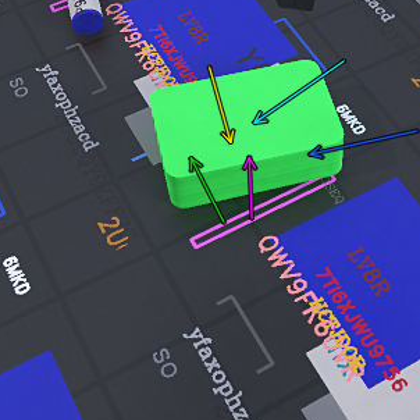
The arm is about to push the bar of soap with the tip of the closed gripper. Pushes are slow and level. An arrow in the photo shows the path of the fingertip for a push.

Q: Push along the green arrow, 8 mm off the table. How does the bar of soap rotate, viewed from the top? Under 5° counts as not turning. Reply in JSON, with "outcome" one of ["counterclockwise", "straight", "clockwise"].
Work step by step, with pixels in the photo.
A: The push goes from (224, 222) to (191, 158).
In the photo, it goes mostly up.
The center of mass is at (246, 131). Projected to the push's height, it's at (246, 137).
The push's line passes left of the center of mass.
Pushing up, left of the center of mass, turns it clockwise.
Answer: {"outcome": "clockwise"}
